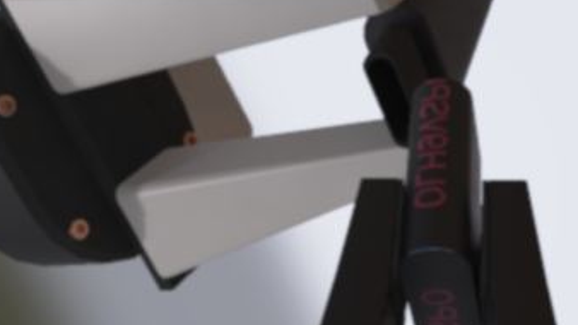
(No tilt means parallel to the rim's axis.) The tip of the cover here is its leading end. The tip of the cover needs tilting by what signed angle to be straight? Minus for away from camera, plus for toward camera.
-15°
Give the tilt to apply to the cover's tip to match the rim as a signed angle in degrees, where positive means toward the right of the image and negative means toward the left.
+13°
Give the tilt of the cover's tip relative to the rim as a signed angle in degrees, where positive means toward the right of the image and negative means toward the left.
-13°
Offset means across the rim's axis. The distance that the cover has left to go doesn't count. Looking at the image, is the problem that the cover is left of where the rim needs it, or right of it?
It's right of it.
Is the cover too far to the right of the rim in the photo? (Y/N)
Y
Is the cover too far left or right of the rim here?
right
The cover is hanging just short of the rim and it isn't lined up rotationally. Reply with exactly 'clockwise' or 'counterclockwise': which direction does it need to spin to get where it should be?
counterclockwise
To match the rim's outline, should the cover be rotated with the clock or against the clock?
against
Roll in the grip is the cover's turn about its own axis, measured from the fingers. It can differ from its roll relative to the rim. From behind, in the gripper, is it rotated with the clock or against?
against
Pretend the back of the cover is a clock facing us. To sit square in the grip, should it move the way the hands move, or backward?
It should move the way the hands move, 7°.
